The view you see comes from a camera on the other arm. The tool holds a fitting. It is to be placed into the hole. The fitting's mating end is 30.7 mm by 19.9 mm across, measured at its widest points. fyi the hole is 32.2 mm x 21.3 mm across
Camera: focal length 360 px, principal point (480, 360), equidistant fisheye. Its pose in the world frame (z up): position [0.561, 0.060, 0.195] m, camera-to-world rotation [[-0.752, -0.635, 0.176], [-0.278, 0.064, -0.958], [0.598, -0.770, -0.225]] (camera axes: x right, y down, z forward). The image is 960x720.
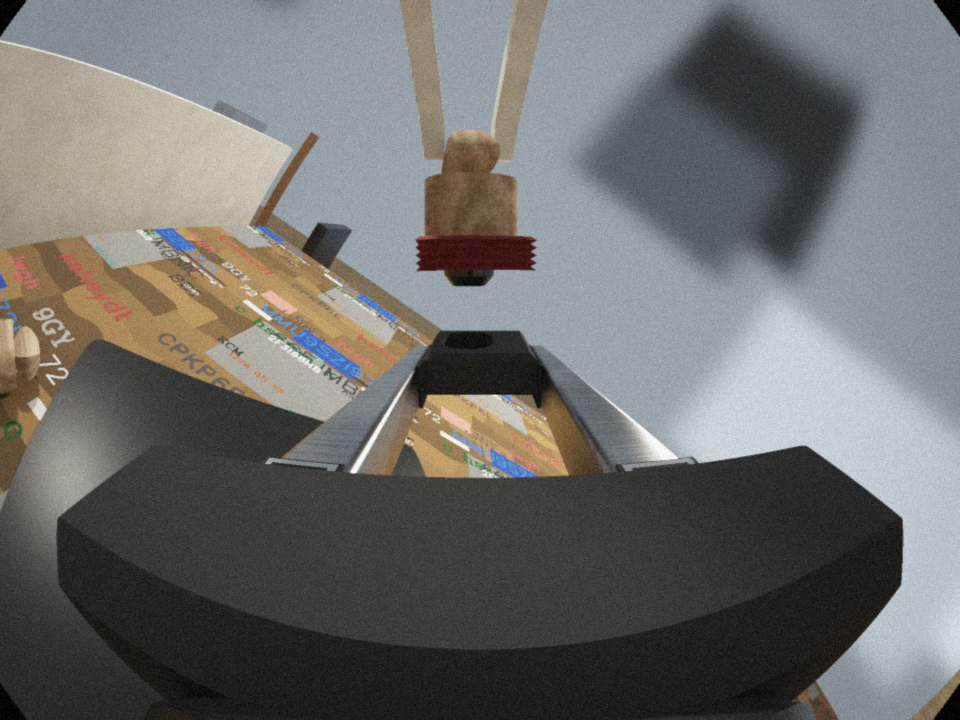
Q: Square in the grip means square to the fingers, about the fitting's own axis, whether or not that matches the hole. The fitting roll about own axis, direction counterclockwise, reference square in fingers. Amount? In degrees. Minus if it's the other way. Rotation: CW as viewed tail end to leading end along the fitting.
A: 0
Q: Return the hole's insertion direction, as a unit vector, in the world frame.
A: [-0.56, -0.21, -0.80]
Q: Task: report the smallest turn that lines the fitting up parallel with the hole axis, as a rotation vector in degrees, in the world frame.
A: [0, 0, 0]
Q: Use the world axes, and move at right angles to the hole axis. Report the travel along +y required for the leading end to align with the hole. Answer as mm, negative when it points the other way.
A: 2.4
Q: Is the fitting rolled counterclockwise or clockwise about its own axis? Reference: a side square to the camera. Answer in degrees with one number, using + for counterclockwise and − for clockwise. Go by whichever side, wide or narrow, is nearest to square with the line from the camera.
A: 7
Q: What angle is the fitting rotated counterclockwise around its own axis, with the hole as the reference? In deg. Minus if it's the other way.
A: 8
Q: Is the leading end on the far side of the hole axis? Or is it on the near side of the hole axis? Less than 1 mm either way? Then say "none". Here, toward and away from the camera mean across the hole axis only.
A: far side
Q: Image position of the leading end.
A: (468, 284)
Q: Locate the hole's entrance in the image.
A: (468, 339)
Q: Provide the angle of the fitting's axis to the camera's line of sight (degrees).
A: 86 degrees
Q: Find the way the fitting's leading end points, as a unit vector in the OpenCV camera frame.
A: [0.00, 0.96, 0.28]
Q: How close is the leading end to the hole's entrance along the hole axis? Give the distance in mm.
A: 23.4 mm
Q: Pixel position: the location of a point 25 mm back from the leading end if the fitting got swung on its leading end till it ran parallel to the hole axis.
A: (467, 226)
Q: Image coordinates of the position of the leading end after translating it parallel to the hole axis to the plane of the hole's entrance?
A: (468, 338)
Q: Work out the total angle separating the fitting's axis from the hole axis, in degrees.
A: 0 degrees
